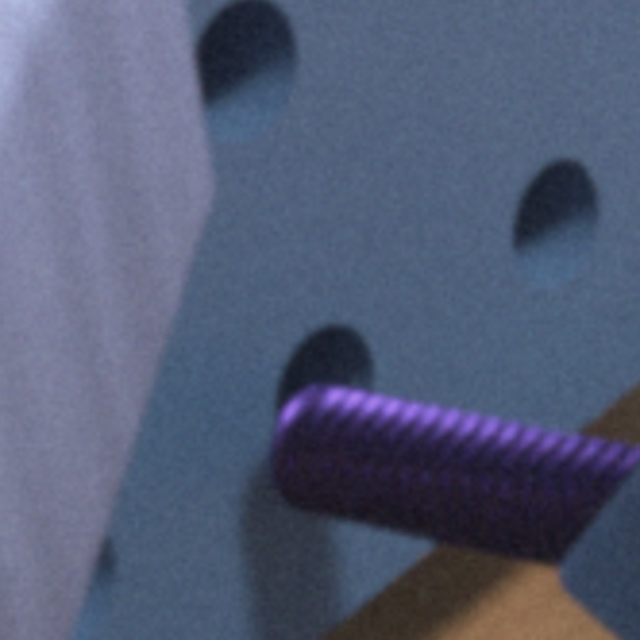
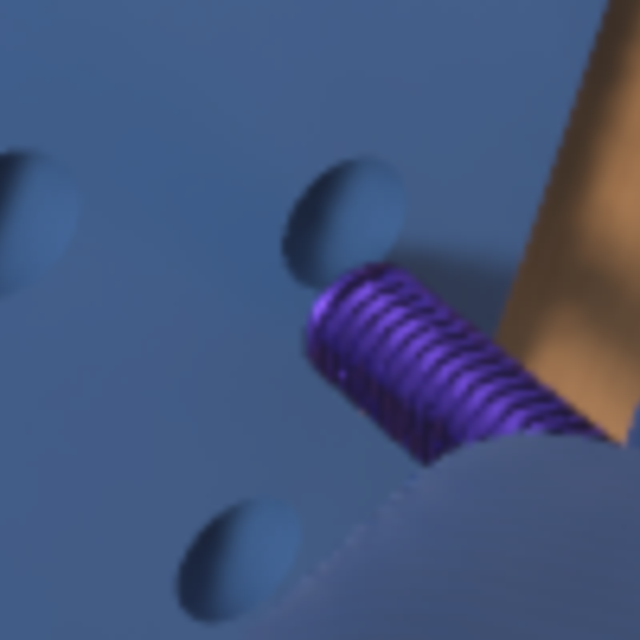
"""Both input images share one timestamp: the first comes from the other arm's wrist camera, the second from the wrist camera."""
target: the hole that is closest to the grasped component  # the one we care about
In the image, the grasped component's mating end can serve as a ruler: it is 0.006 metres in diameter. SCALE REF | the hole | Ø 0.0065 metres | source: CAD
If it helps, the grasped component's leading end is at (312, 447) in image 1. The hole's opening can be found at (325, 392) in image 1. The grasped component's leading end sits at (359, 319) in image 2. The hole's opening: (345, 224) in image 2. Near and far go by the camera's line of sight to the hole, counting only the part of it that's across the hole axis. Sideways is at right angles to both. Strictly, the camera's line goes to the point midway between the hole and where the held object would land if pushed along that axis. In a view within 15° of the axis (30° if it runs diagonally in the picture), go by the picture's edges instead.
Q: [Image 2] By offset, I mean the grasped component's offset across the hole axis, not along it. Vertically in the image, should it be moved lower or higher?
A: Higher
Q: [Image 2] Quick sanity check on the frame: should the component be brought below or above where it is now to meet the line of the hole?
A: Above
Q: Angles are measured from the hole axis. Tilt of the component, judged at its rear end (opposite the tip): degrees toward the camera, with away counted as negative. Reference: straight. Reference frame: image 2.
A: 3°
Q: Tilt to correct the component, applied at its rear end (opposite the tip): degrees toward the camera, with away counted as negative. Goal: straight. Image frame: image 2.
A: -3°
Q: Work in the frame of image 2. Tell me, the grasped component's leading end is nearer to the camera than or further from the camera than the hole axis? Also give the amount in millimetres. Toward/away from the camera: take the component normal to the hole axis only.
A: Further, 2.0 mm
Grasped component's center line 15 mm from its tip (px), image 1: (563, 501)
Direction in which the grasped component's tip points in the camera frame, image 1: [-0.83, -0.11, 0.55]
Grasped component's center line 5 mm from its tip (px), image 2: (421, 372)
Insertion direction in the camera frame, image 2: [-0.70, -0.37, 0.61]
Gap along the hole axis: 2.3 mm
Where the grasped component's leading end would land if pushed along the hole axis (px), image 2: (328, 295)
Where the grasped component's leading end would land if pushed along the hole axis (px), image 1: (274, 436)
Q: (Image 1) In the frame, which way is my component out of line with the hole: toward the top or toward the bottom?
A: bottom
